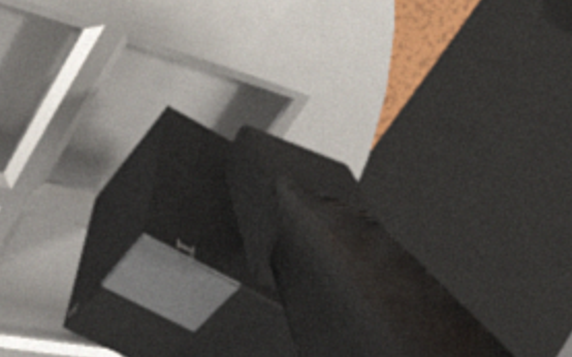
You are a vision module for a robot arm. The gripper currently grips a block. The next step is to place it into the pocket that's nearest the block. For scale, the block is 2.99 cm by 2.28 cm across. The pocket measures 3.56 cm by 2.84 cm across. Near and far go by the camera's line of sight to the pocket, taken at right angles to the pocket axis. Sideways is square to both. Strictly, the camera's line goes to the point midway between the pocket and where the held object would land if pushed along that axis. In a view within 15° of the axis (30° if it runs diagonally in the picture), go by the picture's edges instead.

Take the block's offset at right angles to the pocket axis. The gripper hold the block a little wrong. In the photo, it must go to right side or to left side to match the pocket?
Left side
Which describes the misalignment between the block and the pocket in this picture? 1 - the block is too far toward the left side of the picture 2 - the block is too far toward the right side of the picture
2
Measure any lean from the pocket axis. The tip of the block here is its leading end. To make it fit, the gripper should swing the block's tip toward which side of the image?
Left
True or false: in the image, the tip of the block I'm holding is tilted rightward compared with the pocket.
True
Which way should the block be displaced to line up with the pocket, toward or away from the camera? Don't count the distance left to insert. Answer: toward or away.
toward
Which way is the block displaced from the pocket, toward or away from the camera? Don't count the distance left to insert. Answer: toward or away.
away
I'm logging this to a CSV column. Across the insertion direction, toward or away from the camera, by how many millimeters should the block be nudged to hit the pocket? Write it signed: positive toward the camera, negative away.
0.9
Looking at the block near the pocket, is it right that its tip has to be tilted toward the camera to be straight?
Yes
